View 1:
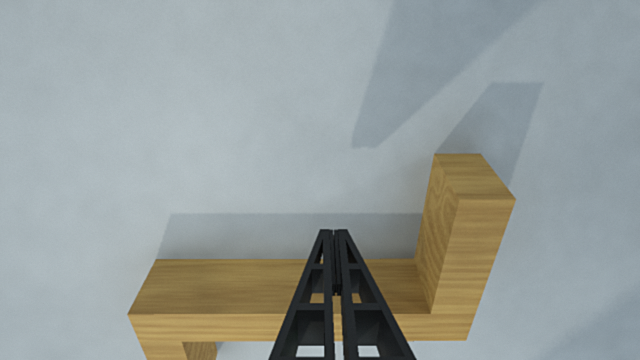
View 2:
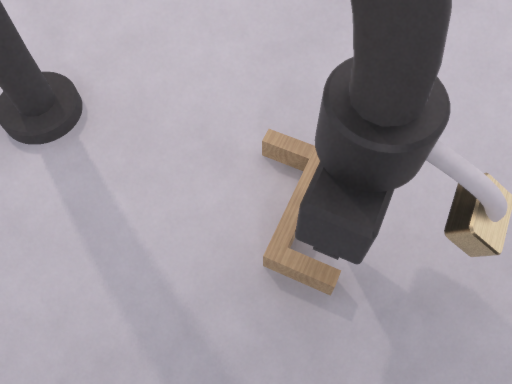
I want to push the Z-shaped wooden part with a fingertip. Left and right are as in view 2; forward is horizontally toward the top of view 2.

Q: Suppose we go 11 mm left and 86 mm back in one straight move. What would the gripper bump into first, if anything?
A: The Z-shaped wooden part
